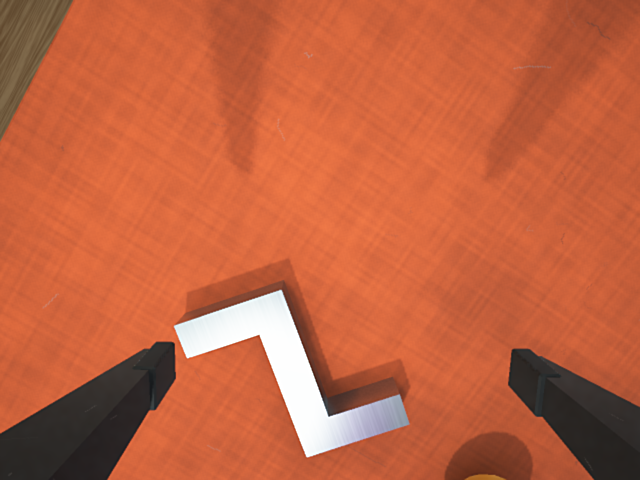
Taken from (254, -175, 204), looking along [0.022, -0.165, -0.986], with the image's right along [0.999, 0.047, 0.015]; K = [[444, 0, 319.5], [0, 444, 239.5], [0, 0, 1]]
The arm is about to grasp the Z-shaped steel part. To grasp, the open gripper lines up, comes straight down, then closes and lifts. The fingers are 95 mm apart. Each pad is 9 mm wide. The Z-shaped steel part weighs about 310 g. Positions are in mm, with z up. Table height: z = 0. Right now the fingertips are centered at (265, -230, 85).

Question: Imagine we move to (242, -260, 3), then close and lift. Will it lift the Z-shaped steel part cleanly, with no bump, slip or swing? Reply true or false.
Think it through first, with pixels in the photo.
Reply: Open fingertips: (179, 343) and (380, 347)
Their height above the table: 3 mm
Way in: clear.
The fingers overlap it by 14 mm from their tips.
Width at the pads: 53 mm
Once gripped, the pads press on it about 15° from head-on.
Weight: about 310 g
Center of mass: (295, 367), 23 mm horizontally from the middle of where it's gripped
The pads can hold that.
Answer: true

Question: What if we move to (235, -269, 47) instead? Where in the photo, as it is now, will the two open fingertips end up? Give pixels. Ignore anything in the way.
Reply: (125, 410) and (374, 414)

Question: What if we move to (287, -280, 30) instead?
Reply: (266, 417) and (488, 420)

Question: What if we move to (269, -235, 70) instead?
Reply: (202, 354) and (499, 360)

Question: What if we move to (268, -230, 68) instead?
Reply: (200, 338) and (494, 344)

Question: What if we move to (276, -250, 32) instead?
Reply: (242, 350) and (474, 355)

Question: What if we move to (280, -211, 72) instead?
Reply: (235, 282) and (543, 289)

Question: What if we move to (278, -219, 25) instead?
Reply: (251, 273) and (479, 278)

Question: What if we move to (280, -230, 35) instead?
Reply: (251, 307) and (490, 312)
